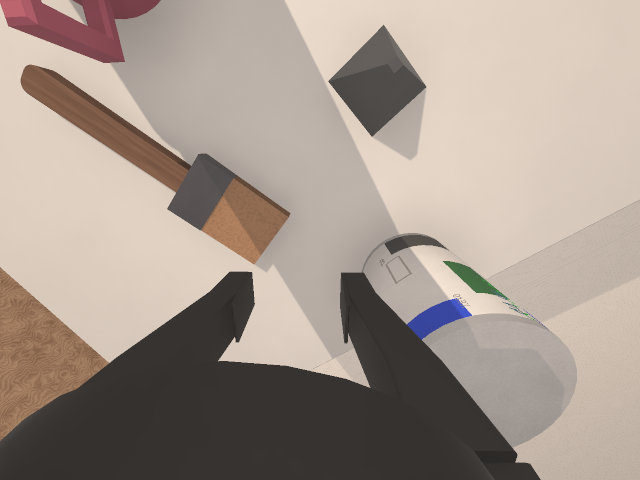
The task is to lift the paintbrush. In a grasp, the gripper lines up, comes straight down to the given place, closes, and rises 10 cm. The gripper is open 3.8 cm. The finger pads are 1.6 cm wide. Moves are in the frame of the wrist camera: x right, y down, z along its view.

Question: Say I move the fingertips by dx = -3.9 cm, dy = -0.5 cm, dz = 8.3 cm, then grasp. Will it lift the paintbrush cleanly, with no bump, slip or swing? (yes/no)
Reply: no

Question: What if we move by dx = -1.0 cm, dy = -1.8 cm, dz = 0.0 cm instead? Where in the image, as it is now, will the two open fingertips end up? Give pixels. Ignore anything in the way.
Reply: (229, 247) and (316, 248)

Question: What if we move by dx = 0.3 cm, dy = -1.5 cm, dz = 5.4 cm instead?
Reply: (279, 250) and (338, 250)

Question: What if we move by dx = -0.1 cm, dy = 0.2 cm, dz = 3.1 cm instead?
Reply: (265, 282) and (334, 282)

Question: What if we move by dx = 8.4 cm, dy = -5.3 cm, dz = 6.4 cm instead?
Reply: (400, 192) and (457, 193)

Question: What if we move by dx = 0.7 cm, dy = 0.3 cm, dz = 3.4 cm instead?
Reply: (280, 282) and (348, 283)

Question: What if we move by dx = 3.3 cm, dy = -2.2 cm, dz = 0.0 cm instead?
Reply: (328, 239) and (415, 240)

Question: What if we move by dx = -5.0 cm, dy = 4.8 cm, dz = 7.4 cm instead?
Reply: (209, 336) and (262, 337)

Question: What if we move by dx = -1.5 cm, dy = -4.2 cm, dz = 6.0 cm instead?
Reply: (253, 208) and (310, 209)
